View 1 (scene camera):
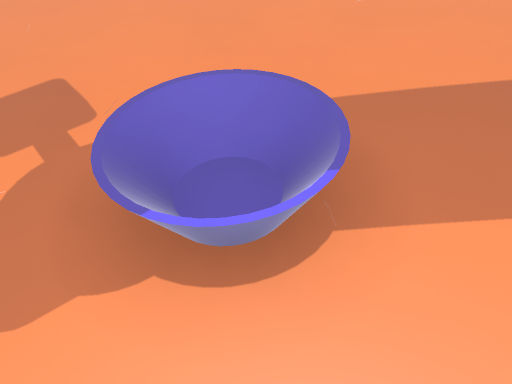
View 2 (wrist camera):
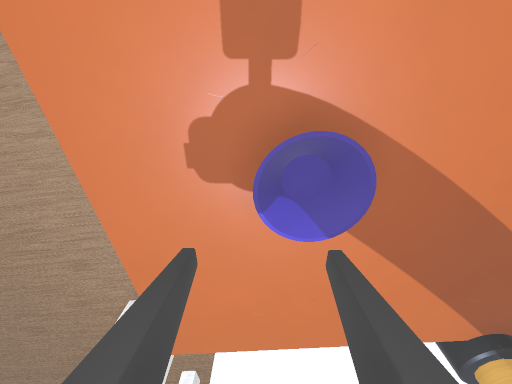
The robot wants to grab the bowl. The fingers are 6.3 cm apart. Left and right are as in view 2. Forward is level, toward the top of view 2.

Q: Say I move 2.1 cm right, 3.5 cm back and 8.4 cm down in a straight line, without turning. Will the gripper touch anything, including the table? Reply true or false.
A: true
